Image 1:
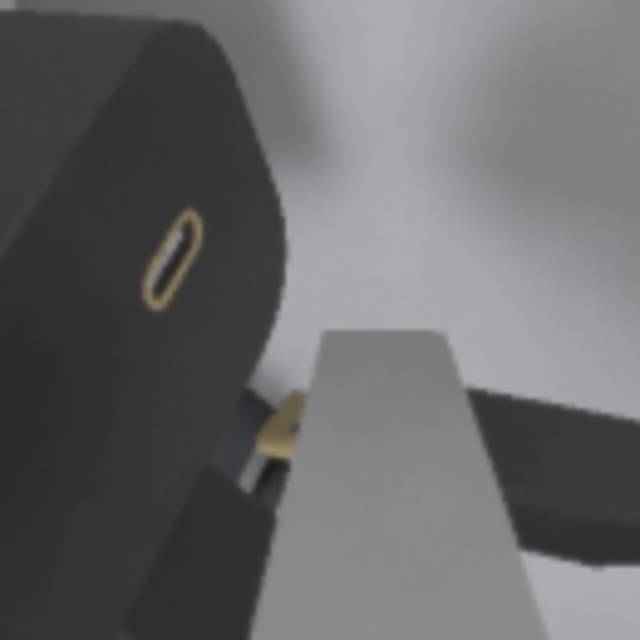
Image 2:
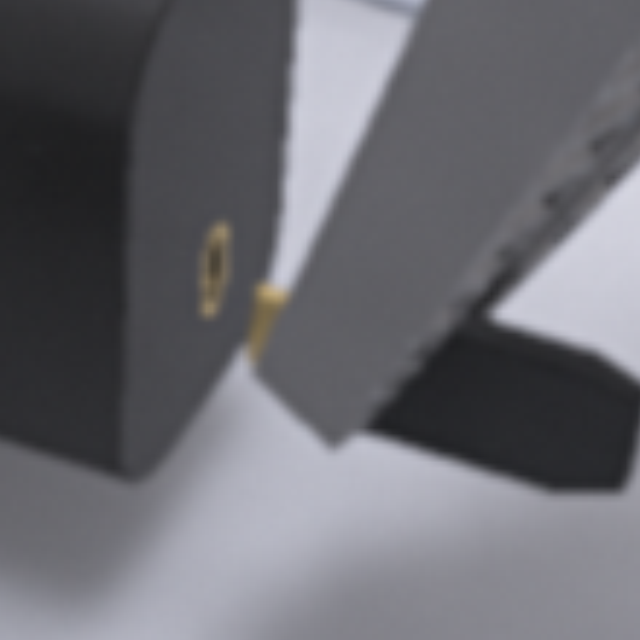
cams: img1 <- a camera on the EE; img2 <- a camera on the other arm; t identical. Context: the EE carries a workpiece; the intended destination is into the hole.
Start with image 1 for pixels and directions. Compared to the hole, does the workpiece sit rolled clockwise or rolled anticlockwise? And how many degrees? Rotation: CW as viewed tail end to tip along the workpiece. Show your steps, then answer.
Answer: Across its tip, its midline runs from [274, 410] to [277, 430]
Matched to the hole, that would run from [272, 412] to [279, 428]
So it's rolled about 16° clockwise
Answer: Clockwise, 16 deg
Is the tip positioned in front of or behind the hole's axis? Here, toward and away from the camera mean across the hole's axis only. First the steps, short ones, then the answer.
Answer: Image 1: tip at [275, 420], hole at [173, 259]
Image 2: tip at [254, 322], hole at [214, 270]
Let g be the gap along the axis, d the offset away from image 1's camera, and s the offset downward in image 1
s ≈ 12.9 mm
In image 1 it looks 11.8 mm out along the axis: 0.86 g + 0.51 d - 0.03 s = 11.8
In image 2 it looks 3.6 mm across the axis (down is positive): 0.96 d - 0.26 s = 3.6
Solving: g = 9.9 mm, d = 7.2 mm
Answer: Behind
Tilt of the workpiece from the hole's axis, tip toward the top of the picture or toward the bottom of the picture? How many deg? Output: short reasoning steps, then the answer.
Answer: Tip at [275, 420]
30 mm back along its center line: [583, 485]
If it were straight, that would be at [583, 485]
The difference has a component of 0.0 px toward the top of the picture
At about 11.6 px/mm, that's 0.0 / 11.6 = 0.0 mm
Its tail end leans asin(0.0 / 30) = 0° that way
Answer: 0 deg
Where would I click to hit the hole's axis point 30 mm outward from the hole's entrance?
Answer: [479, 310]
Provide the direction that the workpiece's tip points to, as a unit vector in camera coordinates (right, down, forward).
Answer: [-0.90, -0.20, 0.38]
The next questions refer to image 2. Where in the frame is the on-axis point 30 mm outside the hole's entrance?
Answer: [489, 355]
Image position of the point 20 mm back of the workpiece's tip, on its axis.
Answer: [447, 382]
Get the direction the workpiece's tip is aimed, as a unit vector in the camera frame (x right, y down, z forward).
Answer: [-0.92, -0.27, 0.27]
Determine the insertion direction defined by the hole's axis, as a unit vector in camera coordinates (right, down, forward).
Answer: [-0.92, -0.27, 0.27]
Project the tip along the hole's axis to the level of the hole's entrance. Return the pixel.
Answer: [162, 293]
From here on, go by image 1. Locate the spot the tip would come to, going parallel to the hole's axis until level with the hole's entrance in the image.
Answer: [186, 401]
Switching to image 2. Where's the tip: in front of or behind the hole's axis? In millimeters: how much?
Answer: In front, 14.3 mm
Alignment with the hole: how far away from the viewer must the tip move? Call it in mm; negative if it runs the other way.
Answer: +14.3
